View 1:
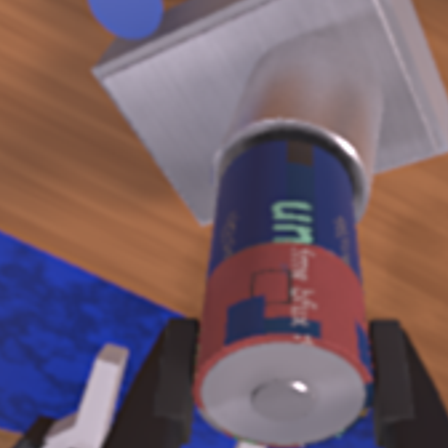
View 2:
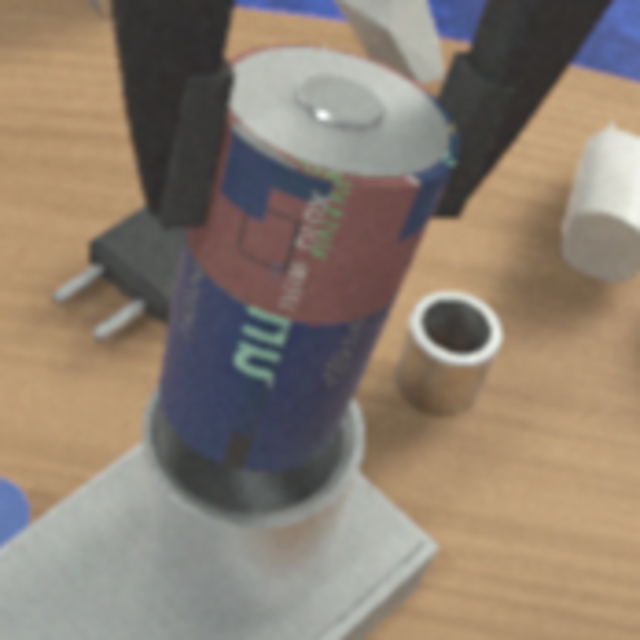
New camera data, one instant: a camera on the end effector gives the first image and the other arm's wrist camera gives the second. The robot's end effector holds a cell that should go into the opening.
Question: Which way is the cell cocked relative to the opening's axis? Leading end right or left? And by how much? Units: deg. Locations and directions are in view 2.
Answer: left, 8°
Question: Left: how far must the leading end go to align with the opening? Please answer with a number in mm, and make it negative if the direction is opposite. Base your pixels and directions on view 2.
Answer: -0.7
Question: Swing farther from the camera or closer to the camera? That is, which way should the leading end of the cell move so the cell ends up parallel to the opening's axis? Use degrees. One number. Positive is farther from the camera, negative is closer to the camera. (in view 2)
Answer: 6
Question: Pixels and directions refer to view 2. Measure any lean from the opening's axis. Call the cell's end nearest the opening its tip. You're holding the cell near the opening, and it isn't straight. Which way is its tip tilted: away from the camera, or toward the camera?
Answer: toward
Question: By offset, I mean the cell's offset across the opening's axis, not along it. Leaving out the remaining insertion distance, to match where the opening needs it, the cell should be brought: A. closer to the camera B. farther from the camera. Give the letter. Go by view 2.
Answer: A
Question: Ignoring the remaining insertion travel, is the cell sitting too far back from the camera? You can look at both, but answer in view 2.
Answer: Yes.
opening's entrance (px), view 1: (288, 189)
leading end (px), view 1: (284, 198)
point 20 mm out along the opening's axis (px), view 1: (274, 242)
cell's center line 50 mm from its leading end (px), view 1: (283, 352)
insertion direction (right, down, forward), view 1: [0.19, -0.71, 0.68]
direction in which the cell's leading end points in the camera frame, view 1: [0.02, -0.69, 0.72]
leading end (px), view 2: (251, 395)
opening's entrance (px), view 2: (253, 427)
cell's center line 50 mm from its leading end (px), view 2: (319, 170)
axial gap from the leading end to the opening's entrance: 6.7 mm
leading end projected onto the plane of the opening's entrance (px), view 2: (250, 416)
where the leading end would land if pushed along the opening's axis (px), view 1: (289, 182)
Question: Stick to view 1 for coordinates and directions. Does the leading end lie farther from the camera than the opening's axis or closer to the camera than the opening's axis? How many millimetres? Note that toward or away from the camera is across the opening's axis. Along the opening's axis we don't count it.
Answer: closer, 2.4 mm
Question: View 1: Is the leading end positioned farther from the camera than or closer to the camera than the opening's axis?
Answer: closer
